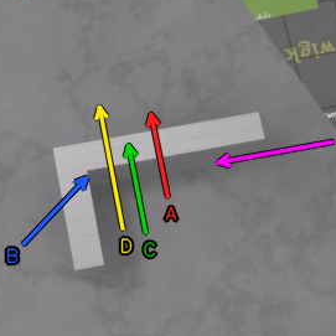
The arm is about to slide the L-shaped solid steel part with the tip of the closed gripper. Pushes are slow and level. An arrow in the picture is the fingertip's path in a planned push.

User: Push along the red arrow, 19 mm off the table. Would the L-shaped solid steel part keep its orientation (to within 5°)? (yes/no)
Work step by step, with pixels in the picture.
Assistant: The push goes from [167, 196] to [151, 114].
In the picture, it goes mostly up.
The center of mass is at [134, 175].
The push's line passes right of the center of mass.
Pushing up, right of the center of mass, turns it counterclockwise.
Answer: no
